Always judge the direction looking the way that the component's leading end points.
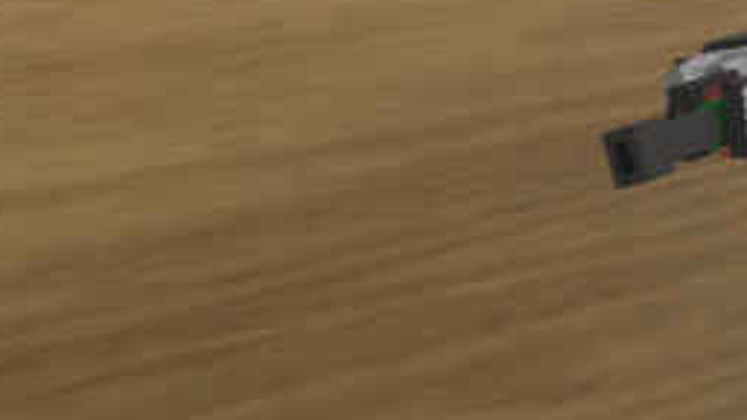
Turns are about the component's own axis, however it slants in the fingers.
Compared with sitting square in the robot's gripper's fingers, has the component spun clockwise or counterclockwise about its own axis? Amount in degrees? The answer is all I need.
9.8° clockwise
